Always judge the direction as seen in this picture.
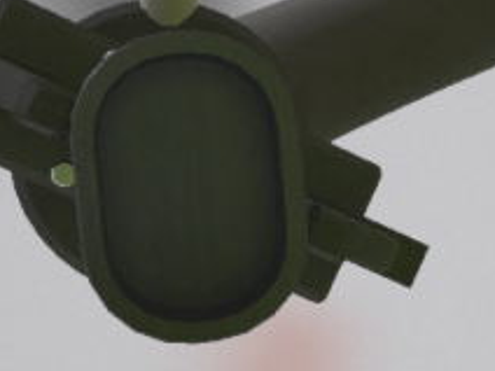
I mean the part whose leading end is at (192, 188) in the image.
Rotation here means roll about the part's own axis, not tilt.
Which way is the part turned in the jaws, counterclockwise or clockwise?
Counterclockwise
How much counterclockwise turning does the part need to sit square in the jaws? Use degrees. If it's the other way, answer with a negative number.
-30
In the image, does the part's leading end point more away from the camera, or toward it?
Toward
